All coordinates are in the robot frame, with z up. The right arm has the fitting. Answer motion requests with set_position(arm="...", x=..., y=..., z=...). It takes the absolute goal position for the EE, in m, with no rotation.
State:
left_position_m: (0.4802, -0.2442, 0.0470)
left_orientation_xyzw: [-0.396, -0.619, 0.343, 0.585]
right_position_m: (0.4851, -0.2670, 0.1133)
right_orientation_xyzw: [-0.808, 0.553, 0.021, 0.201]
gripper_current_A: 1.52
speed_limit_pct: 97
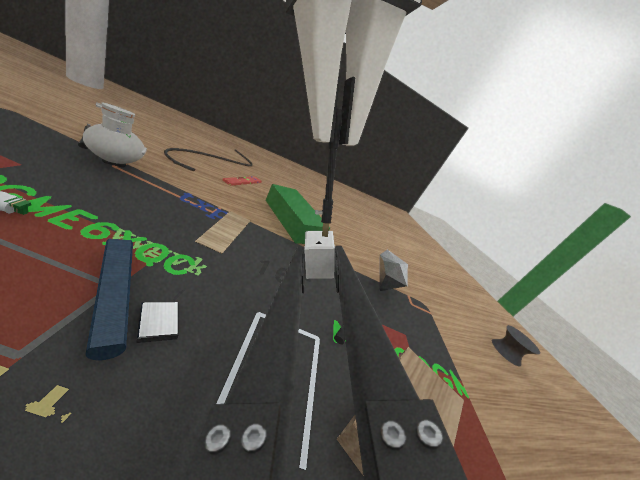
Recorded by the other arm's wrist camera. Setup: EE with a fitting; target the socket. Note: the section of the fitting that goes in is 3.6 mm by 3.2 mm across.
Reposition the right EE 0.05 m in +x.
set_position(arm="right", x=0.5351, y=-0.2670, z=0.1133)
